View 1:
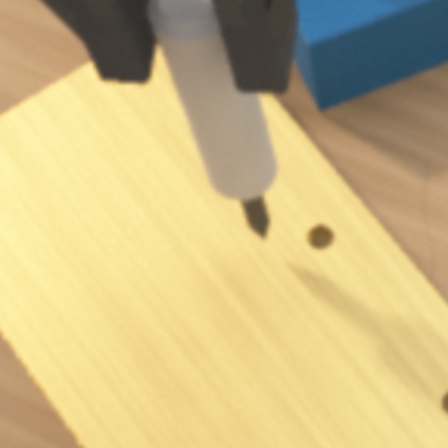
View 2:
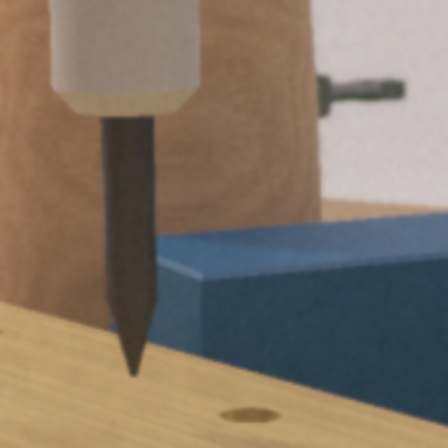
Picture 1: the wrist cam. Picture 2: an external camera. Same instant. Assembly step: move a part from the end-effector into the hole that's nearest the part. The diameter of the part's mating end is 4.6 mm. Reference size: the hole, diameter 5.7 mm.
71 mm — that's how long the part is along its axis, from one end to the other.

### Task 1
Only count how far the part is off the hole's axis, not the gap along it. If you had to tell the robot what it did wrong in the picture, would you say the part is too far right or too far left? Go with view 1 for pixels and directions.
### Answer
I'd say it's too far left.
